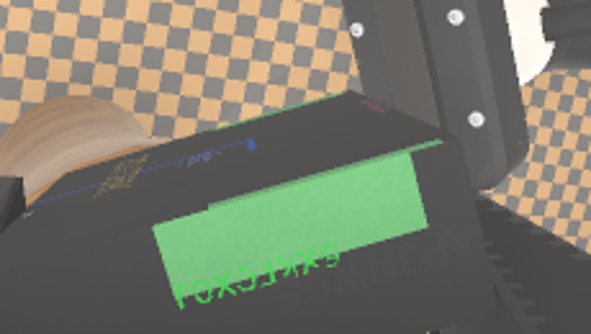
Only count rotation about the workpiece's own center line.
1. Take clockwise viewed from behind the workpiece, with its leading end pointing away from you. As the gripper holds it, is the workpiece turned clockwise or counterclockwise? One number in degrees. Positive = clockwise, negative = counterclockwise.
-17
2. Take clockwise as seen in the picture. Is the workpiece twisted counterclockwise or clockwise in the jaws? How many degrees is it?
17° counterclockwise
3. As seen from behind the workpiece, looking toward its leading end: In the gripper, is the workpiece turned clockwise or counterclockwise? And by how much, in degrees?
17° counterclockwise
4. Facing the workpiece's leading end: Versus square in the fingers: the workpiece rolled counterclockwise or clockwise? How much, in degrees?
17° clockwise
